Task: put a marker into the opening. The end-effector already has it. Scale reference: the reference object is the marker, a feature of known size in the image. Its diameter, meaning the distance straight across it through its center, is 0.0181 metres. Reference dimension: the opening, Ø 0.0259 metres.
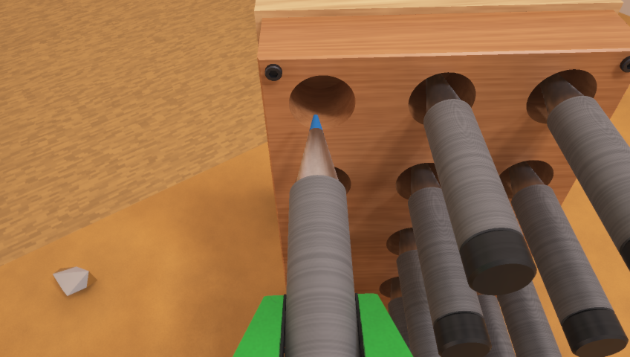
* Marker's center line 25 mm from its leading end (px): [316, 162]
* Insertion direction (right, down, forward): [-0.02, -0.72, 0.69]
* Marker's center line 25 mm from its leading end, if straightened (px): [316, 162]
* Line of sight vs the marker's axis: 39°
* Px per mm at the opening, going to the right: 2.6
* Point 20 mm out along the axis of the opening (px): [323, 137]
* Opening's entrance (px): [322, 103]
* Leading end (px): [315, 116]
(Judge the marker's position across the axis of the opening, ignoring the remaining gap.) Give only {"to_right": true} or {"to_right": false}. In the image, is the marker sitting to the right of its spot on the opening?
{"to_right": false}
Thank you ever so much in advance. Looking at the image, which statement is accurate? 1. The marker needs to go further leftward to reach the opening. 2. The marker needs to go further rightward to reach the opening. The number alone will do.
2
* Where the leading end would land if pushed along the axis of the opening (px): [315, 103]
